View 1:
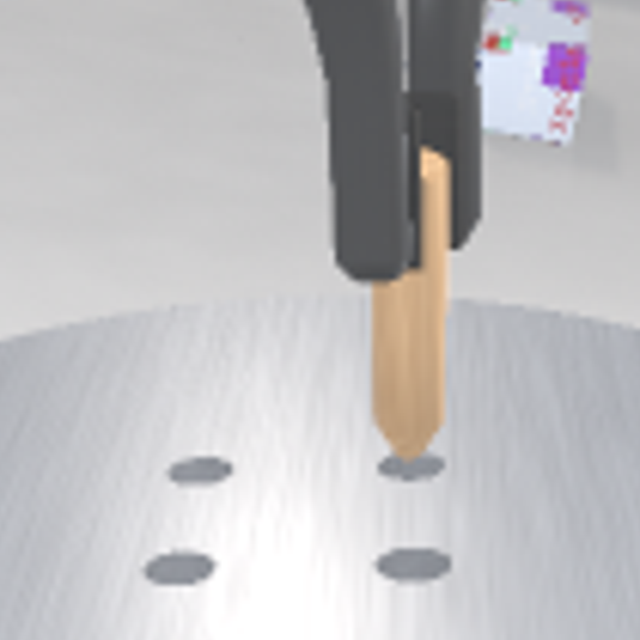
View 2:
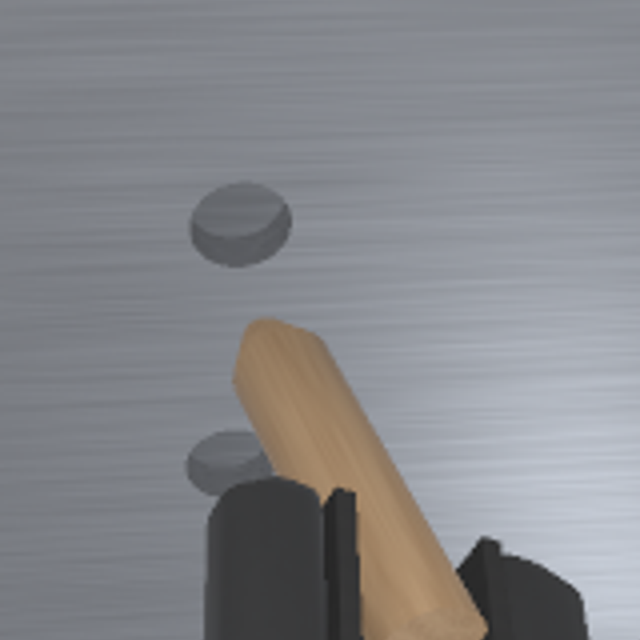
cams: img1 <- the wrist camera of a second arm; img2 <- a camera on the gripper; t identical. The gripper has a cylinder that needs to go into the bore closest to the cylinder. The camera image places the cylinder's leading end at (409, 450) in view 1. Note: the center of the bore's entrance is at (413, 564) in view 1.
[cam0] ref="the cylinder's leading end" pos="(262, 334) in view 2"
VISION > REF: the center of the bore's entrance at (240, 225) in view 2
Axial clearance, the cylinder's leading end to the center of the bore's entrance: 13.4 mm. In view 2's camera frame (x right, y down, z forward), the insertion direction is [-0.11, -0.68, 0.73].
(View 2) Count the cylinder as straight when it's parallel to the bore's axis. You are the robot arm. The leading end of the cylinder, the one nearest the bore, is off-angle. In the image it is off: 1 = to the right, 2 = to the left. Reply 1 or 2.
2
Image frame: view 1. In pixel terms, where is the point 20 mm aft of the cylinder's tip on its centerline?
(408, 283)
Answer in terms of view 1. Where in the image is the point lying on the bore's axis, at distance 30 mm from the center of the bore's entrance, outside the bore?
(406, 298)
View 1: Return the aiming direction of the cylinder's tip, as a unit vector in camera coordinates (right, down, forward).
[0.10, 0.79, 0.60]
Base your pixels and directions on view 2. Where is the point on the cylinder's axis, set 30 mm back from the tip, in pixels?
(415, 620)
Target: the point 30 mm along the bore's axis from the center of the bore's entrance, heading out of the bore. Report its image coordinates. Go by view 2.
(289, 488)
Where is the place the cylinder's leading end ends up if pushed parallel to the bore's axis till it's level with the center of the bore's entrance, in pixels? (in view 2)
(242, 227)
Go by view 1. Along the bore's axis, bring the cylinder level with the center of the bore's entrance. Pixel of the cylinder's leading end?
(411, 565)
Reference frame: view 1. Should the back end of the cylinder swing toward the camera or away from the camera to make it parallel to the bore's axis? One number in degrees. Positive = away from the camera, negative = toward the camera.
12
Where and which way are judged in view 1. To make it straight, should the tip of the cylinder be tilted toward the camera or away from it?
The tip should be tilted 12° toward the camera.
